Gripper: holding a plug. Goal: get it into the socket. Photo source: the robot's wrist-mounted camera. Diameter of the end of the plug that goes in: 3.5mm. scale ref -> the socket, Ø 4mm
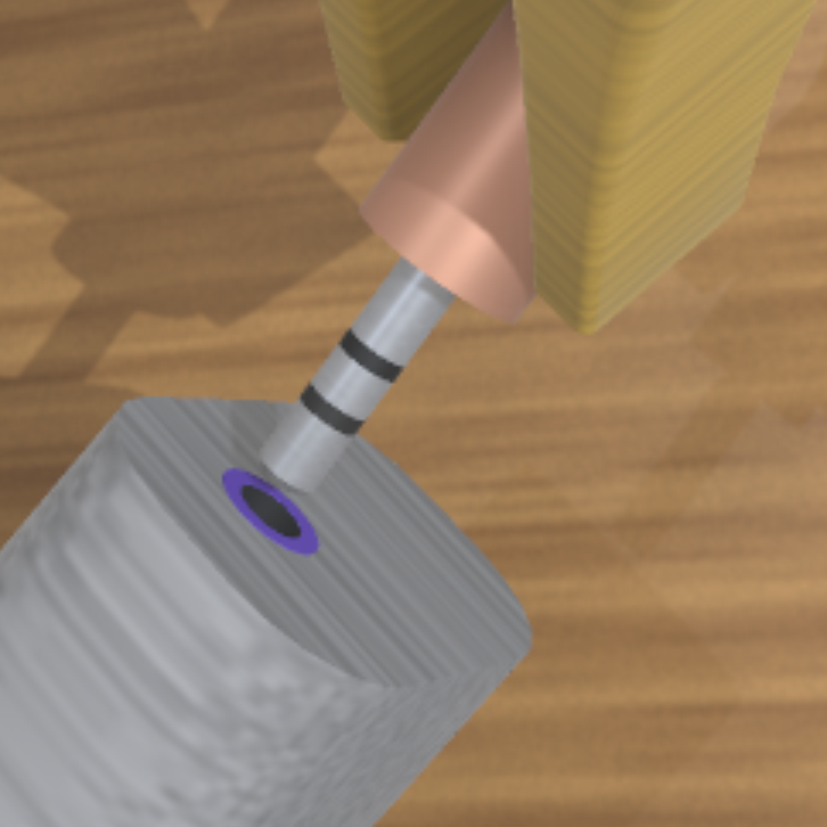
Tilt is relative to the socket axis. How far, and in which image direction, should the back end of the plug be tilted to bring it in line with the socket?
4° to the right
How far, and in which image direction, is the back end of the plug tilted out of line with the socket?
4° to the left
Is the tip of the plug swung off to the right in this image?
Yes.
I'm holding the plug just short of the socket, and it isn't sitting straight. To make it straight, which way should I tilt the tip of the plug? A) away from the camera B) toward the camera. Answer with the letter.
A
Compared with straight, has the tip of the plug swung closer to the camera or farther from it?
closer
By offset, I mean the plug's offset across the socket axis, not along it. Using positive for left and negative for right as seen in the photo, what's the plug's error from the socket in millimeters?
+0.7 mm
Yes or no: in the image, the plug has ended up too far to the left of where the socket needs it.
Yes
